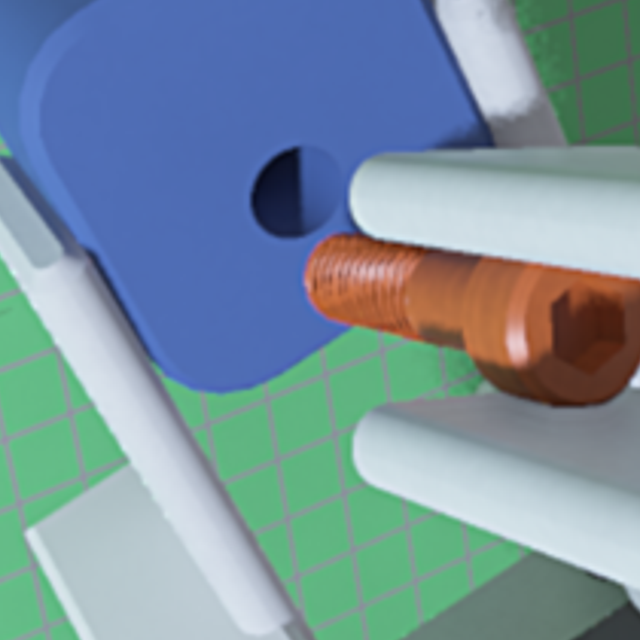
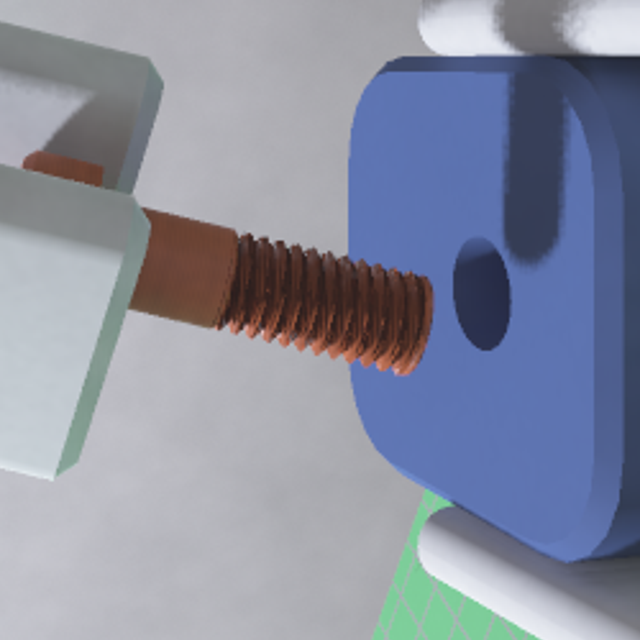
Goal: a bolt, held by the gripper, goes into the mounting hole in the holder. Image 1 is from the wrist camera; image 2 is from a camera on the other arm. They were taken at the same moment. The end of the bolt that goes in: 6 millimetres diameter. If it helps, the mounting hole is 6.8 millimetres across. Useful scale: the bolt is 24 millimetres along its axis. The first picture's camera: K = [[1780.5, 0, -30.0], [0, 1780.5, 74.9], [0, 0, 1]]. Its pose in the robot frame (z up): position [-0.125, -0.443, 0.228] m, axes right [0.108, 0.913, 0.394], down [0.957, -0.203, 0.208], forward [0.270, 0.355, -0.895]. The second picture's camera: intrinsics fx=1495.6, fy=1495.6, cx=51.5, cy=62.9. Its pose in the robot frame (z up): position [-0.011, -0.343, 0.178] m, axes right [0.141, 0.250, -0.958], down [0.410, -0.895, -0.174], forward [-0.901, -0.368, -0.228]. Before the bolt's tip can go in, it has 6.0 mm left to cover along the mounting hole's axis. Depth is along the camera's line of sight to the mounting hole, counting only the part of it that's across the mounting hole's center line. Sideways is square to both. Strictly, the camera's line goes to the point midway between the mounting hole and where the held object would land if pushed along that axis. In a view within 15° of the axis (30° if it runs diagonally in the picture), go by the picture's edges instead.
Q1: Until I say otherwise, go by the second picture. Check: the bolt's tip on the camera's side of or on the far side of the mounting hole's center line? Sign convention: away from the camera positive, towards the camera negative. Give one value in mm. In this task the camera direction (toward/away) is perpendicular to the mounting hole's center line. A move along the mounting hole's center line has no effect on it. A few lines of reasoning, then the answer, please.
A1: The second picture: tip at [416, 325], mounting hole at [480, 293]
The first picture: tip at [342, 276], mounting hole at [296, 192]
Let g be the gap along the axis, d the offset away from the second picture's camera, and s the offset downward in the second picture
s ≈ 1.7 mm
In the second picture it looks 3.7 mm out along the axis: 0.87 g + 0.49 d - 0.01 s = 3.7
In the first picture it looks 5.7 mm out along the axis: 0.56 g - 0.83 d - 0.1 s = 5.7
Solving: g = 6.0 mm, d = -3.0 mm
Final answer: -3.0
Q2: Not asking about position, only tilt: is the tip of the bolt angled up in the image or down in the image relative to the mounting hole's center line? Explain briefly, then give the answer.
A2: Tip at [416, 325]
10 mm back along its center line: [246, 284]
If it were straight, that would be at [251, 333]
The difference has a component of 49.0 px up in the image
At about 18.09 px/mm, that's 49.0 / 18.09 = 2.7 mm
Its rear end leans asin(2.7 / 10) = 16° that way, so its tip points down in the image
Final answer: Down
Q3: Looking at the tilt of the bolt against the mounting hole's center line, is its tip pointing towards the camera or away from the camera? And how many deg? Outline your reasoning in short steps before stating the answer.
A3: If it were straight, the bolt would be seen about 63° from end-on
It's seen about 74° from end-on
Its rear end leans 74 - 63 = 11° away from the camera, so its tip points towards the camera
Final answer: 11 degrees towards
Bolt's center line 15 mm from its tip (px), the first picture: [483, 304]
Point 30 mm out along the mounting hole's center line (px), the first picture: [541, 408]
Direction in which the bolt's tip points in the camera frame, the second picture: [0.97, 0.24, 0.02]
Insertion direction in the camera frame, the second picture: [0.97, 0.00, 0.24]
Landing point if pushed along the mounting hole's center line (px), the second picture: [511, 321]
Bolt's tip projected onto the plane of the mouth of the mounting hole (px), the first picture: [303, 239]
